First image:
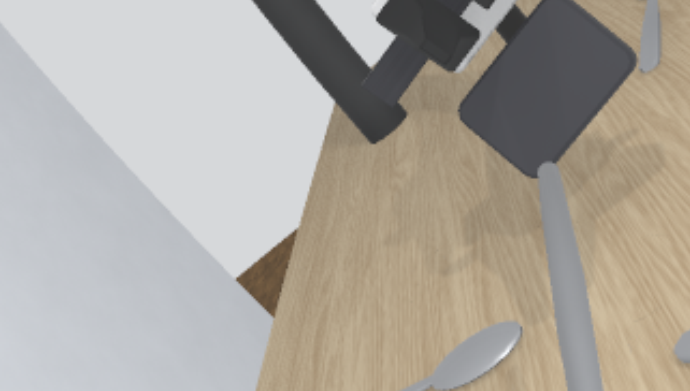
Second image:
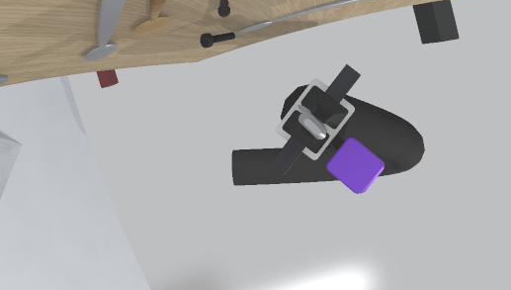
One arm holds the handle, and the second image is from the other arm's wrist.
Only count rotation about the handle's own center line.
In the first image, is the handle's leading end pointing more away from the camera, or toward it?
Away

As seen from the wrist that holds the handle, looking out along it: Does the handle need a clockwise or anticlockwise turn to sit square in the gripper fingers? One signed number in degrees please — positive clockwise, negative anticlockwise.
6

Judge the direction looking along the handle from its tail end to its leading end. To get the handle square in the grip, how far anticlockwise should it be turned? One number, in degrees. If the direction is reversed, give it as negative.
-6

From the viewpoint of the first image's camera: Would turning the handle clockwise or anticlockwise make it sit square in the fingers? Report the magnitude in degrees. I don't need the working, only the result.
Clockwise, 6°
